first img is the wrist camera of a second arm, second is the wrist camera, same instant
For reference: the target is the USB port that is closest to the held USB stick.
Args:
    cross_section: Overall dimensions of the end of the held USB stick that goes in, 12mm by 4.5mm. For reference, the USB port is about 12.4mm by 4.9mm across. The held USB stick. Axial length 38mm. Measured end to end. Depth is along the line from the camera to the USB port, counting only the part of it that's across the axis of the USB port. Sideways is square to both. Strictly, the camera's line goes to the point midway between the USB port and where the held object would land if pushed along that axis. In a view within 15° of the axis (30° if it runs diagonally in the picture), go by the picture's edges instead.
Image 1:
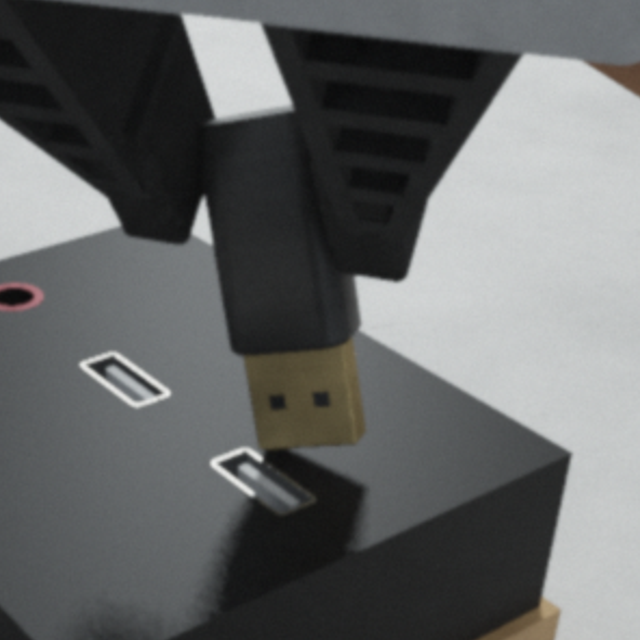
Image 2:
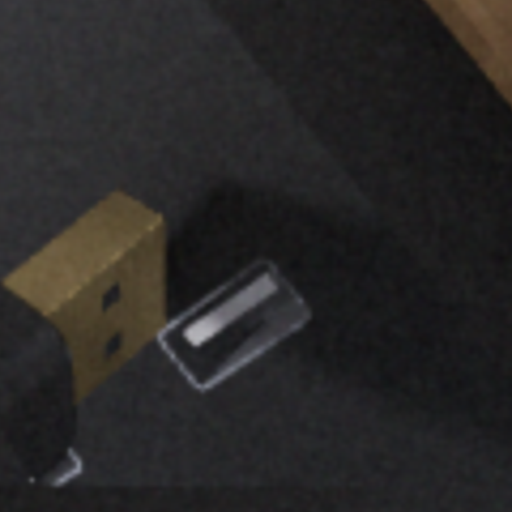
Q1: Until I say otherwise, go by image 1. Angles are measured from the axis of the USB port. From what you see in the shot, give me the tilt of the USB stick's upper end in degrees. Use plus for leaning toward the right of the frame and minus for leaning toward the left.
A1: -13°
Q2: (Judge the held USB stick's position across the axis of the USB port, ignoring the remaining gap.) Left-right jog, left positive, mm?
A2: 5.4 mm
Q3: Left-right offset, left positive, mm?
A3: -5.4 mm
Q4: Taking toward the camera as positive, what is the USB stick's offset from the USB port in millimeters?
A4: -5.8 mm
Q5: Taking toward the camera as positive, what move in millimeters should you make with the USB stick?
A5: 5.8 mm
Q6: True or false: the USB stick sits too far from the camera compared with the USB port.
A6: True
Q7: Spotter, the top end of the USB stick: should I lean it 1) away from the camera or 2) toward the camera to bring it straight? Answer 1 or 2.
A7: 2
